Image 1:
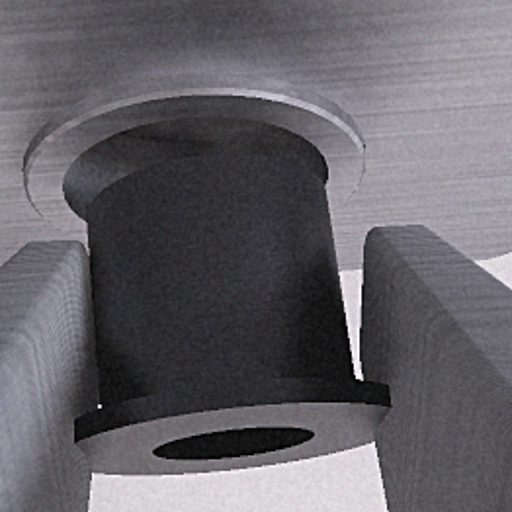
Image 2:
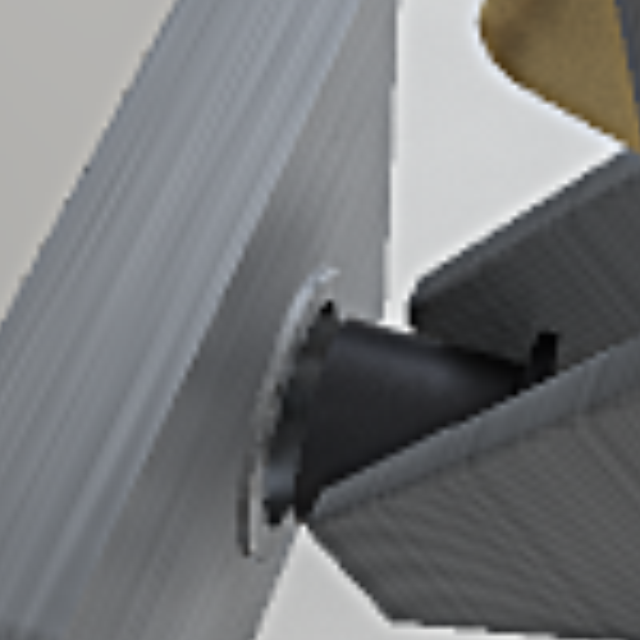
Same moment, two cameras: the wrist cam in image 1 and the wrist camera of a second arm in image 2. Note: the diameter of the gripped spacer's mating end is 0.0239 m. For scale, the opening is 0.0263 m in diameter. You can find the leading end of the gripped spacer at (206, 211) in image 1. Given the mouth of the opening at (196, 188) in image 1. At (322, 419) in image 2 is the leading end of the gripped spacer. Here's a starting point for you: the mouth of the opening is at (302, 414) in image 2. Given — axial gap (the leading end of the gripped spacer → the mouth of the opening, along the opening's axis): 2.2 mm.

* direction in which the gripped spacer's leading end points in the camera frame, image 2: [-0.94, -0.21, 0.25]
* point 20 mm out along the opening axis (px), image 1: (209, 382)
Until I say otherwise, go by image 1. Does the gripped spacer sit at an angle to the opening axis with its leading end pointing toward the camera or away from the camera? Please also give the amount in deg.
toward, 2°
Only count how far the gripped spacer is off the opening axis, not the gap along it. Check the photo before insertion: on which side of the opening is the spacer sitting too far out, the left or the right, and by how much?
The right, 0.9 mm
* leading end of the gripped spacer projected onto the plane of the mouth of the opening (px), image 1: (205, 192)
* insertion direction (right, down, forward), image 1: [-0.07, -0.95, 0.31]
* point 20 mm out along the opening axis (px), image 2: (472, 464)
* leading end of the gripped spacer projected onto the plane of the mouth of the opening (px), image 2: (304, 413)
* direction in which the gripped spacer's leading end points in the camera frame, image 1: [-0.11, -0.95, 0.28]
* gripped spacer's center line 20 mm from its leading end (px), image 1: (229, 407)
